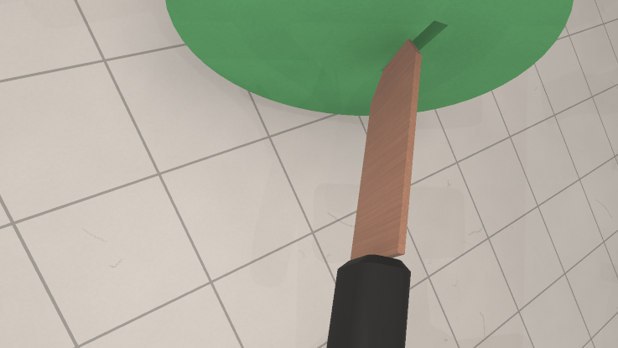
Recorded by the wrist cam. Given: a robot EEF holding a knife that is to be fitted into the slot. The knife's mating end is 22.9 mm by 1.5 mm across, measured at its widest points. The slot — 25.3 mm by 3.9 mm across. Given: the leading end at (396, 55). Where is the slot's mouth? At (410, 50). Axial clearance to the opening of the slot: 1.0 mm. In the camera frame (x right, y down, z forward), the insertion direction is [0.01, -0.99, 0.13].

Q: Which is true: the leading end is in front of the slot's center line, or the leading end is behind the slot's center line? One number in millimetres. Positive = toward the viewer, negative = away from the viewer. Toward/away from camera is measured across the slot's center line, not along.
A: -0.1
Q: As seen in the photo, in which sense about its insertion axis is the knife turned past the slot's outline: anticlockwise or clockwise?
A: anticlockwise
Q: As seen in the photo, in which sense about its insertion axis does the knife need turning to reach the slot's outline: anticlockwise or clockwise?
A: clockwise
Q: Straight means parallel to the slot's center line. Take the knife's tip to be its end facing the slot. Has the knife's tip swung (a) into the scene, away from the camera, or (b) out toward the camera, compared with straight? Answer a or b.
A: a
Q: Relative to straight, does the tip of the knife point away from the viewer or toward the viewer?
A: away
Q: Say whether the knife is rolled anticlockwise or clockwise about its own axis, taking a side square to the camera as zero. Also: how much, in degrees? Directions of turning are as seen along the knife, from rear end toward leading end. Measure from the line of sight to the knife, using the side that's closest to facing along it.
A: 25 deg clockwise
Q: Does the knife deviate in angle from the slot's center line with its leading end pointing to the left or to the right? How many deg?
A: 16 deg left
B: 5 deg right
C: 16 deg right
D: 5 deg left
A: B
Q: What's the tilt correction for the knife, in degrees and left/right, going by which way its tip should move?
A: 5° left
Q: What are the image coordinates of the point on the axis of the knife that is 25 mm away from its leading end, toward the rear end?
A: (386, 141)
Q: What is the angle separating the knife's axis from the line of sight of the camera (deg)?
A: 49
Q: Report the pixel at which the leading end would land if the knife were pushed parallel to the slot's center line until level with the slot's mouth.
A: (396, 51)
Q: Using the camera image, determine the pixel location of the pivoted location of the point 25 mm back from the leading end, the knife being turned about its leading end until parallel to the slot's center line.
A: (396, 150)
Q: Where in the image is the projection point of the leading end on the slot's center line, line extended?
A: (410, 54)
